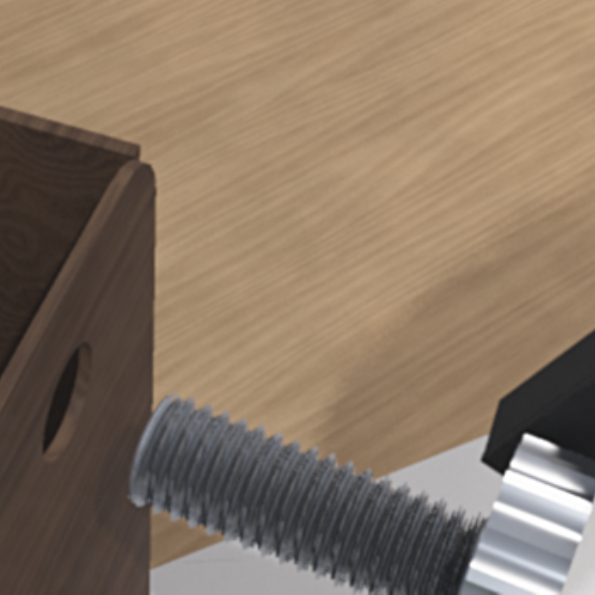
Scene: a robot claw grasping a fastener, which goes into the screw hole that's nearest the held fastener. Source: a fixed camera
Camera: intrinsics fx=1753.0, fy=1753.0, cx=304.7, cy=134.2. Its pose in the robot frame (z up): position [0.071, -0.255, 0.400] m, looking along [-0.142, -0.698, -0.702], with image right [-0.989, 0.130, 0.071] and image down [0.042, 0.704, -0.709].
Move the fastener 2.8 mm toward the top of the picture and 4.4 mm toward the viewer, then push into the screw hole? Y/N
No. Swing the fastener's tail end 4.5° toward the top of the picture and 2.2° away from the viewer, pivoting on its tip. Then make that move, and guide it straight in.

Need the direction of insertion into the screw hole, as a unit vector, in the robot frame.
[0.91, -0.43, 0.00]

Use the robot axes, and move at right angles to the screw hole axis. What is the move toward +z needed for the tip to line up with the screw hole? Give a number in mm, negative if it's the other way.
+5.2

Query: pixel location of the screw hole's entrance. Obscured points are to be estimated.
(68,402)

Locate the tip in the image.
(151,445)

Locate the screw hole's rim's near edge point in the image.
(52,397)

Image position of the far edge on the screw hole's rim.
(82,406)

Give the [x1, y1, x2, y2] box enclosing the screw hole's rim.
[42, 341, 92, 463]

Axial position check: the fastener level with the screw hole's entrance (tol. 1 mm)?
no

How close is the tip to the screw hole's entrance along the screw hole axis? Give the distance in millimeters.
14.7 mm

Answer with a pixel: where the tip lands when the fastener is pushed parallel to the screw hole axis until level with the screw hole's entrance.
(69,420)

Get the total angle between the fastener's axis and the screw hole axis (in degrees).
5.0°
